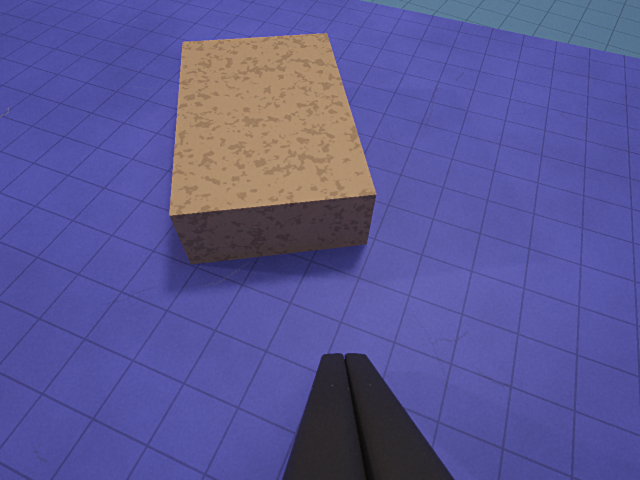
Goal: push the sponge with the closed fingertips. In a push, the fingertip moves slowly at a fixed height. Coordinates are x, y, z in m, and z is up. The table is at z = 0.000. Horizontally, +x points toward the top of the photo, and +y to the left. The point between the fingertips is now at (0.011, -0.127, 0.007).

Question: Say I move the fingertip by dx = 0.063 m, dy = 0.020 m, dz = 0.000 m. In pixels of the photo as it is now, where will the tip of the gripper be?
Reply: (286, 201)

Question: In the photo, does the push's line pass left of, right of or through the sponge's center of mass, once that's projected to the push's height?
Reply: Through it

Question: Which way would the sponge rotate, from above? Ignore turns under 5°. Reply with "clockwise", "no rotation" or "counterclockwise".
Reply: no rotation

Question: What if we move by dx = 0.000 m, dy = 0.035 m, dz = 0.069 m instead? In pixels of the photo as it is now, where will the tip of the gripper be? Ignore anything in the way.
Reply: (163, 211)

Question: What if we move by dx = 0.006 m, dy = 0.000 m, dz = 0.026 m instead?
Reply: (349, 300)

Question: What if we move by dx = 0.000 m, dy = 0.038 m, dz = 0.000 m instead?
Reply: (217, 357)

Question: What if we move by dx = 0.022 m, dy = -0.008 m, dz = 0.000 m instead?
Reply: (365, 294)
